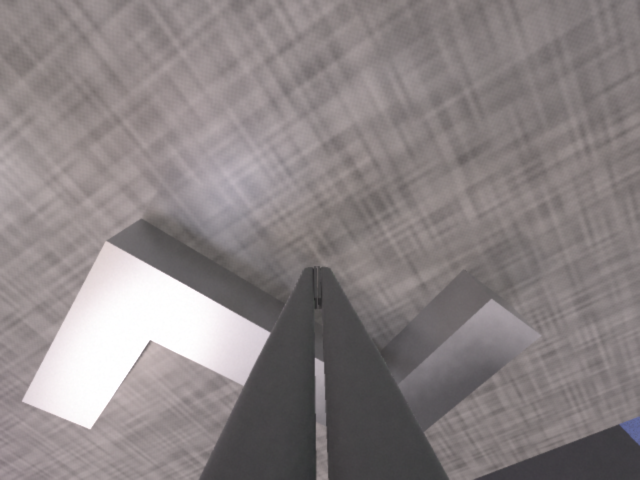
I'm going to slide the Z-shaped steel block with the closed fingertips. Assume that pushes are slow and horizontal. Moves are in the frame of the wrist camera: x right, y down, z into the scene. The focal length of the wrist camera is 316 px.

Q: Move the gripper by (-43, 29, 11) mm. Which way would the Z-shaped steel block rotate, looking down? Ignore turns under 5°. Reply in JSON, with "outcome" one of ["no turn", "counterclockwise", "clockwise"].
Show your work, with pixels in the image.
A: The push goes from (317, 271) to (215, 335).
In the image, it goes mostly left.
The center of mass is at (276, 349). Projected to the push's height, it's at (277, 342).
The push's line passes above the center of mass.
Pushing left, above the center of mass, turns it counterclockwise.
Answer: {"outcome": "counterclockwise"}
